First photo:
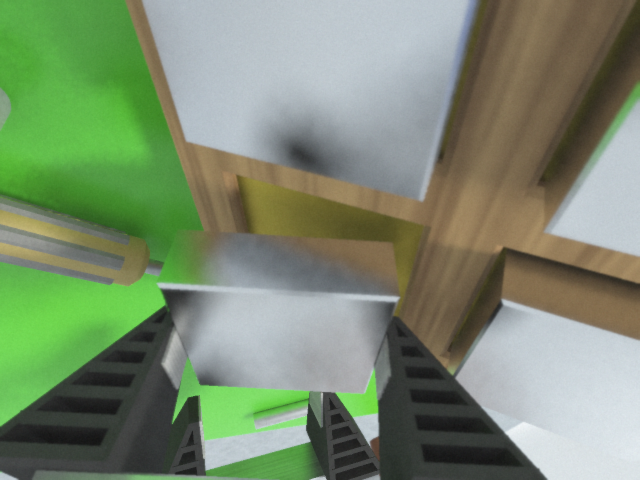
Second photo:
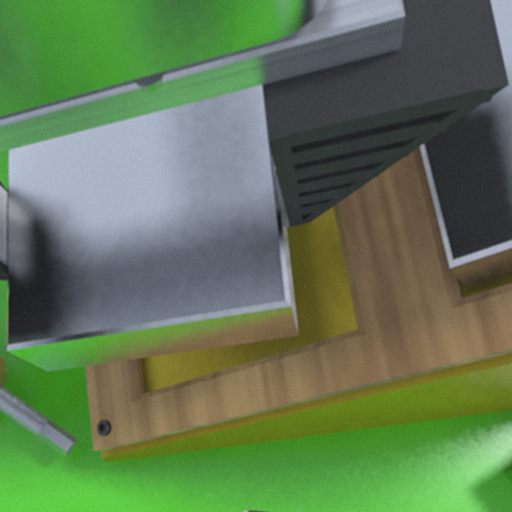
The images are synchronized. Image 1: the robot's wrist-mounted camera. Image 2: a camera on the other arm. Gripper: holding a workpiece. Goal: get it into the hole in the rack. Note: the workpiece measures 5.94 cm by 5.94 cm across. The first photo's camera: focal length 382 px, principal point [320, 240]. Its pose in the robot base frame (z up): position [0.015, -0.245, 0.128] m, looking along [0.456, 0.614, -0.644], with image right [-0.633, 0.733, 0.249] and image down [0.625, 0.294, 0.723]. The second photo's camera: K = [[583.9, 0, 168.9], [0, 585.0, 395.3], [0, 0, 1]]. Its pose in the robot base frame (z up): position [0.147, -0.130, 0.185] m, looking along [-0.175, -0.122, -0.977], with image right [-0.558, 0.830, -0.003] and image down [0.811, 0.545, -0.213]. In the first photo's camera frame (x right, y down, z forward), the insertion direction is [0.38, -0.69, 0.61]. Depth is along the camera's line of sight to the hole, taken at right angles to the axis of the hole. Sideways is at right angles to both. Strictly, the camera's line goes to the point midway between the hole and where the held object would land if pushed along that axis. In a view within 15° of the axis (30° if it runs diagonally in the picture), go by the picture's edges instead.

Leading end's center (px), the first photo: [286, 295]
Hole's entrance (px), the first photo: [319, 265]
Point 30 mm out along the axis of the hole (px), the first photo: [282, 337]
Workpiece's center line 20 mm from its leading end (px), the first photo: [280, 350]
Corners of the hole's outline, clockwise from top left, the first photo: [228, 176], [422, 230], [392, 336], [254, 288]
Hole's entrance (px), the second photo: [214, 248]
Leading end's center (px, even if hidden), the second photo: [160, 237]
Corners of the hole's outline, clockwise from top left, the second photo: [111, 191], [304, 81], [355, 327], [135, 393]
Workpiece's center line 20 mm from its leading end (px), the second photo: [131, 193]
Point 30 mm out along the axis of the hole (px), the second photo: [139, 207]
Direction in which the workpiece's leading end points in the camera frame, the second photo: [0.28, 0.20, 0.94]
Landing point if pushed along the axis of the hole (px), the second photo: [196, 256]
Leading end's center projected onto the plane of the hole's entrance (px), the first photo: [305, 261]
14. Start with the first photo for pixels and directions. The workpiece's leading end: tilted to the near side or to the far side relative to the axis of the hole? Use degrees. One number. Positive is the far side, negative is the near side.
+8
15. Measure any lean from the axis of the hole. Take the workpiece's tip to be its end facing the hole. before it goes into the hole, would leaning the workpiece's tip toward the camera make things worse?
no
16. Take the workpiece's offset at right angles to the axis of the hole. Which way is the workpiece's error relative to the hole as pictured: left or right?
Left
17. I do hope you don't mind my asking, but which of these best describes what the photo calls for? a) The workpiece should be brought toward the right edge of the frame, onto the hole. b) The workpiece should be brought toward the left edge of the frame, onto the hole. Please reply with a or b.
a
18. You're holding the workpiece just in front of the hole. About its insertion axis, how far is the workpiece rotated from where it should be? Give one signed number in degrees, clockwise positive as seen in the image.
+3°
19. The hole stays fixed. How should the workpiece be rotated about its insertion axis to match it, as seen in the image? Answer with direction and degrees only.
counterclockwise 3 degrees
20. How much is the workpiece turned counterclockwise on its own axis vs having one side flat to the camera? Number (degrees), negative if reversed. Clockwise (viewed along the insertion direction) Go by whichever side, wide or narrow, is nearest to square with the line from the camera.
+4
